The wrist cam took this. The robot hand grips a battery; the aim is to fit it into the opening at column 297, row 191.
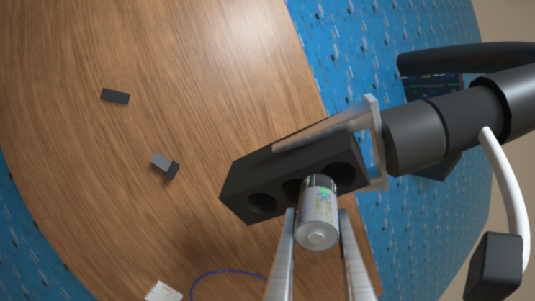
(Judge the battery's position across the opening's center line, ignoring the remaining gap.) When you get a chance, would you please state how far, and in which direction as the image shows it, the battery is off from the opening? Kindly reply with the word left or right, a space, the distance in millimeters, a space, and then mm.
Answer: right 15.6 mm
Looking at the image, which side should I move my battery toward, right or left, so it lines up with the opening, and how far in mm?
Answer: Left, 15.6 mm
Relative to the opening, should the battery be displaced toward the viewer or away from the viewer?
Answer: Away from the viewer
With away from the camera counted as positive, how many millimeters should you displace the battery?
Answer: 5.8 mm
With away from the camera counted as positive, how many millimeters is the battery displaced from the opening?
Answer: -5.8 mm
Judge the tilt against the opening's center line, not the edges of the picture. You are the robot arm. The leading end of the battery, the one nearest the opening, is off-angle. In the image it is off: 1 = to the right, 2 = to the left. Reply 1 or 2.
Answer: 1
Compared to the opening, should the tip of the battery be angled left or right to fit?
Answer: Left.
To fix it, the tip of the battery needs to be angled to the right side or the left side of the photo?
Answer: It needs to be angled to the left side.
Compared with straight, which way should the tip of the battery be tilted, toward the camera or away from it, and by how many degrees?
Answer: Toward the camera, 11°
